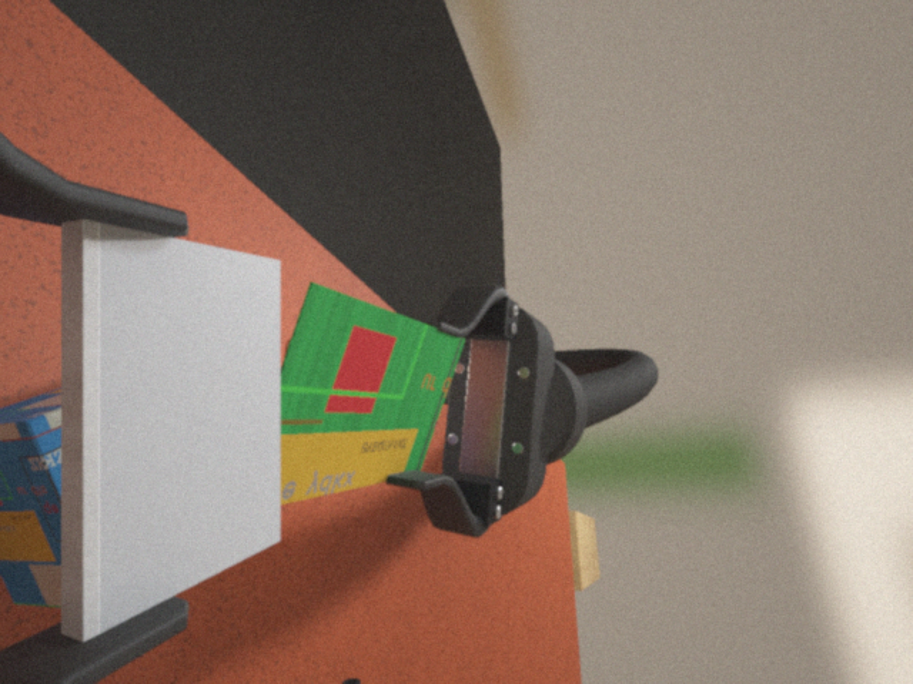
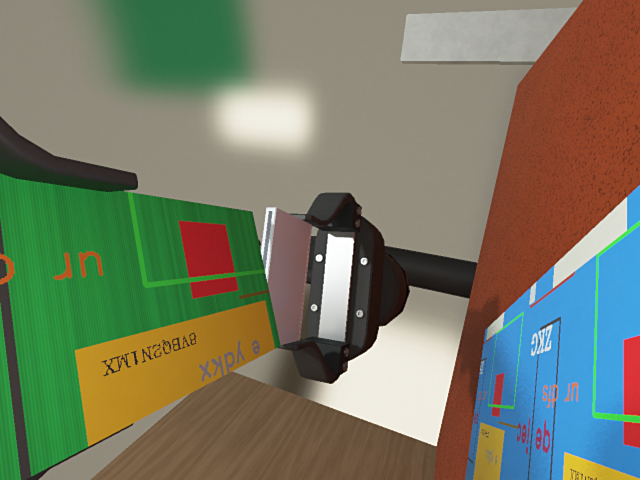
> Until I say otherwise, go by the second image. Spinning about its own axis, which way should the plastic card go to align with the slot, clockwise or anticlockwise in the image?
It should go clockwise.

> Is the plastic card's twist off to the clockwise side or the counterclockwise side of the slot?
counterclockwise

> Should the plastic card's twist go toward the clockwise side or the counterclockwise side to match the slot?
clockwise

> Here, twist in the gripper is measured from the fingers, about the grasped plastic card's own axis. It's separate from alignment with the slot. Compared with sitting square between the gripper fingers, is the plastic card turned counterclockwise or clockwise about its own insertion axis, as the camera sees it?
Counterclockwise

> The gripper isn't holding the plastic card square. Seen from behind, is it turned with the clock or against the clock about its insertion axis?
It's turned against the clock.

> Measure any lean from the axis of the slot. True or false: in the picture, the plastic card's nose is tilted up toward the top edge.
True

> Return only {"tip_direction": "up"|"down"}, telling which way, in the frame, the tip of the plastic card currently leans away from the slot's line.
{"tip_direction": "up"}

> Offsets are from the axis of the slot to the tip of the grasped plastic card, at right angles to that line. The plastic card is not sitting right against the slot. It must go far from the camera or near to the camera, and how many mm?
Far from the camera, by 3.6 mm.
